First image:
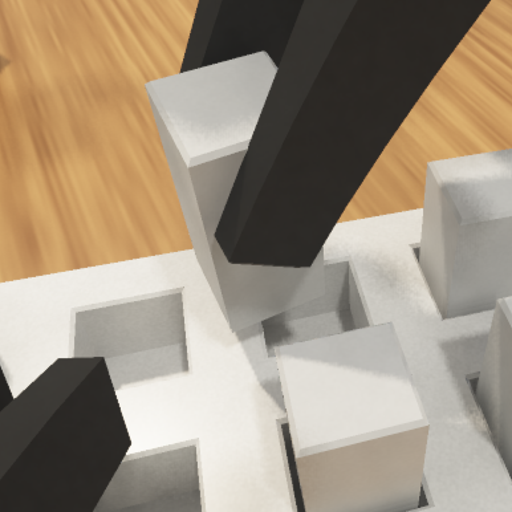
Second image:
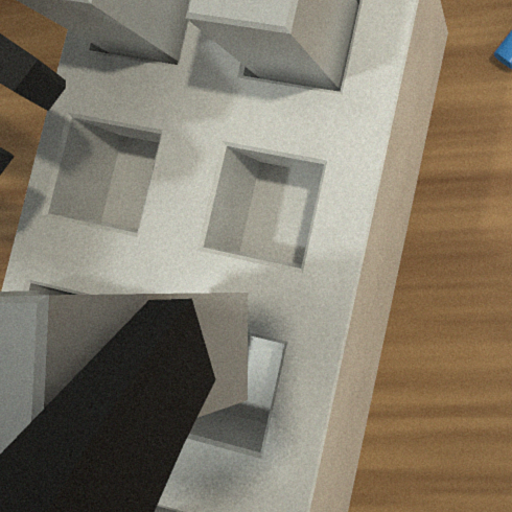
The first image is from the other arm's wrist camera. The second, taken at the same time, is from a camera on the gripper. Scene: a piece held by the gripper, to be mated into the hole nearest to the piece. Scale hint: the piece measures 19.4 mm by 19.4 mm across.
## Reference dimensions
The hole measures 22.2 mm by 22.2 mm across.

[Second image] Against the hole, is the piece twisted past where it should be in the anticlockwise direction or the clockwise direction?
anticlockwise

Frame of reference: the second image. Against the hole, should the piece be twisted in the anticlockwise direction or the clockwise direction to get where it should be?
clockwise

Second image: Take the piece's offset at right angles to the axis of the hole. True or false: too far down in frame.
False

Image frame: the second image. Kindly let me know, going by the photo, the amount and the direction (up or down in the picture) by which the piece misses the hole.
Up, 8.5 mm

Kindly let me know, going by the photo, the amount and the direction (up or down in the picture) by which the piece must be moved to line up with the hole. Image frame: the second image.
Down, 8.5 mm

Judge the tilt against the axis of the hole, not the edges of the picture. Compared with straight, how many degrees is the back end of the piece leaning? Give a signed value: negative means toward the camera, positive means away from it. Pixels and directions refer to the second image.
+6°

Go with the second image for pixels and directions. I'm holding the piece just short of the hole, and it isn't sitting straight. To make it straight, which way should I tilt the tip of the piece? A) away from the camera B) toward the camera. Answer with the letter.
A

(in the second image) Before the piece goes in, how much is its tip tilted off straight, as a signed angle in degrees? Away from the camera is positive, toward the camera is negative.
-6°

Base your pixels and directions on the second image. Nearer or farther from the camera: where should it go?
farther

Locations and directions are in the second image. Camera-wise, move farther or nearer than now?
Farther

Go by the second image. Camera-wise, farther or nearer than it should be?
Nearer

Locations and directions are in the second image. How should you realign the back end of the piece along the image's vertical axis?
Tilt it down
